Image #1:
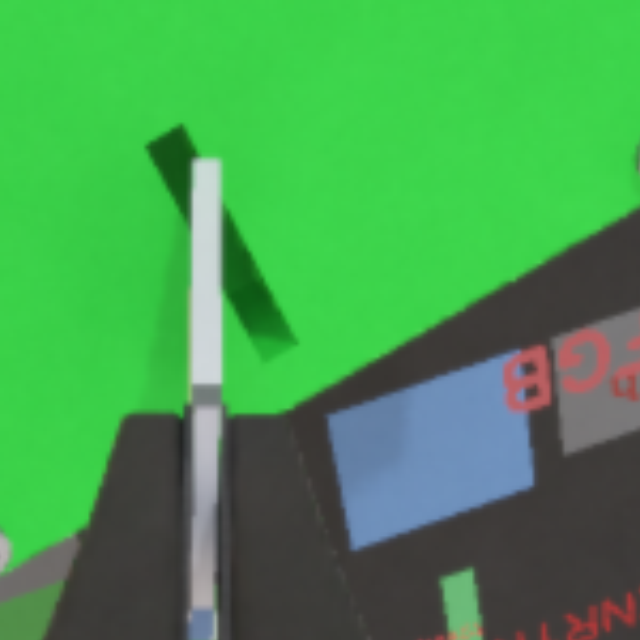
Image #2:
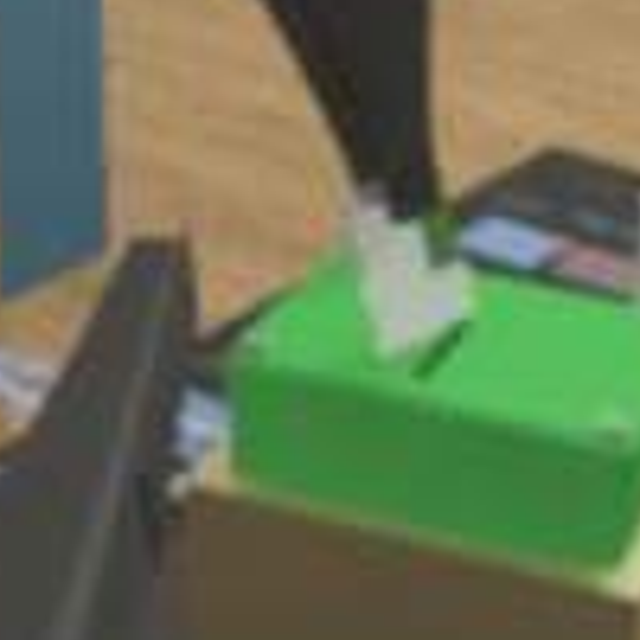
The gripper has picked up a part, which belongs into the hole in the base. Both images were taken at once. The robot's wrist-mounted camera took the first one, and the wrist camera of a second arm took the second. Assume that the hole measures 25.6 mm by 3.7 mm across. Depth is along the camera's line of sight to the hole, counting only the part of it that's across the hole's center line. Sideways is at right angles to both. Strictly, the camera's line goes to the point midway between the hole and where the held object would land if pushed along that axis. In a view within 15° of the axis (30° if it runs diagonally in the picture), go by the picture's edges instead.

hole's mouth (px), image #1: [224, 249]
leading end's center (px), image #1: [203, 279]
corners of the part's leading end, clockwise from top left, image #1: [193, 158], [218, 159], [212, 387], [189, 387]
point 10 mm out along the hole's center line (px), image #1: [260, 304]
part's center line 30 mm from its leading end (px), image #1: [204, 513]
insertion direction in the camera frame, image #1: [-0.29, -0.57, 0.76]
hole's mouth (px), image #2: [441, 349]
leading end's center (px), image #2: [428, 334]
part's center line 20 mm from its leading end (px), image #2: [404, 240]
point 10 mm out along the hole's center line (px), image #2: [444, 304]
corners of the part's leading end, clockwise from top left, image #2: [380, 358], [468, 309], [475, 310], [387, 359]
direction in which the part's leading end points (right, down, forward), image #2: [0.22, 0.90, 0.36]
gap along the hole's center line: 3 mm
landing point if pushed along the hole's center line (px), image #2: [428, 346]
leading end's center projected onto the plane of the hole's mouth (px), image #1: [194, 264]
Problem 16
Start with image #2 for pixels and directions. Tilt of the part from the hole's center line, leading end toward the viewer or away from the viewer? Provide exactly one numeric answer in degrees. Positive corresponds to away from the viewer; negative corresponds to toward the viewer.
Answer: -7.0
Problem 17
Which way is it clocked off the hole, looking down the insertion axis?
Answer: Clockwise
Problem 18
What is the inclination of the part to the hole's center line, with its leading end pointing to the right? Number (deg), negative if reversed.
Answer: 16.4
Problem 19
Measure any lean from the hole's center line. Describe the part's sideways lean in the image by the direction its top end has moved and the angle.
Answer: Left, 16.4°
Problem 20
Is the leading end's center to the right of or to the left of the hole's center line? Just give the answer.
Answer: left
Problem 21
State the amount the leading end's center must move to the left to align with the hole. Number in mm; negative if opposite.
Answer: -3
